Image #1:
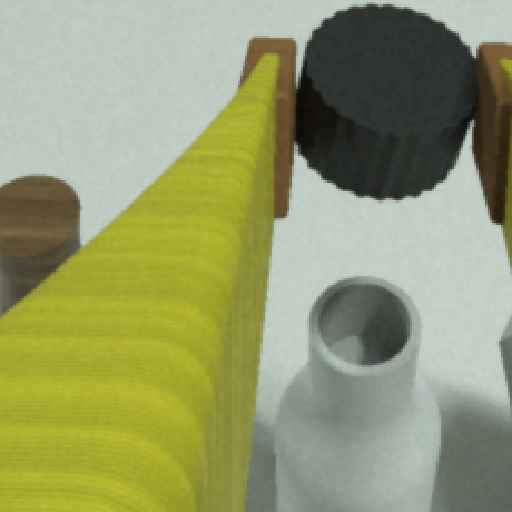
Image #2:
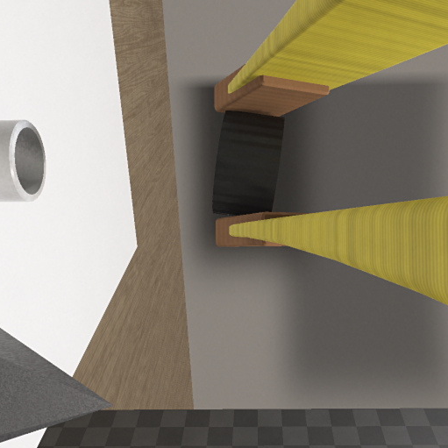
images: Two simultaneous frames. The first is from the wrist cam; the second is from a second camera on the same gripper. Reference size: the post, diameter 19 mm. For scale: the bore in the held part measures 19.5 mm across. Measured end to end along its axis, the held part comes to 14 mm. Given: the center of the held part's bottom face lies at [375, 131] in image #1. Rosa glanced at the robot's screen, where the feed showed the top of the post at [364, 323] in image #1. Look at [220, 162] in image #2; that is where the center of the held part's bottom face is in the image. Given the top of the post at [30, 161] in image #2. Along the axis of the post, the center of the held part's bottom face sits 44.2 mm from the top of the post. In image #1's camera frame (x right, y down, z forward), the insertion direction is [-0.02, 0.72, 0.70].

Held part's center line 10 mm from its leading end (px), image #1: [388, 85]
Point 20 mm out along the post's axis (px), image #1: [369, 255]
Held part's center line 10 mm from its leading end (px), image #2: [261, 167]
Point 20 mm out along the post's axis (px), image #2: [115, 160]
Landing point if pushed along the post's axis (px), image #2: [39, 164]
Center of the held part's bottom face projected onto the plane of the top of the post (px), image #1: [364, 297]
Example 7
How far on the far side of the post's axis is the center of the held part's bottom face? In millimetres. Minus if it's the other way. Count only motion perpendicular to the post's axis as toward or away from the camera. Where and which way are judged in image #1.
4.9
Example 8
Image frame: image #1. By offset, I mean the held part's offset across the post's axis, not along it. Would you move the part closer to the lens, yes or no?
Yes
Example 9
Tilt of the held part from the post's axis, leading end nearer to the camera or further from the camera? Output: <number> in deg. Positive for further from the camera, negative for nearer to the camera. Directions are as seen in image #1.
-2
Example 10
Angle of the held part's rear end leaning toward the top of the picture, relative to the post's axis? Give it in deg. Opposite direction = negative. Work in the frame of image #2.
-9
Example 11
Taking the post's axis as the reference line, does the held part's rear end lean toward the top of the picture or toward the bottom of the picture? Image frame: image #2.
Down
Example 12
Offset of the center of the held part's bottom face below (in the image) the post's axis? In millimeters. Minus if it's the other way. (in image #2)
0.8
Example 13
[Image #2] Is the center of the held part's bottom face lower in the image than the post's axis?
Yes
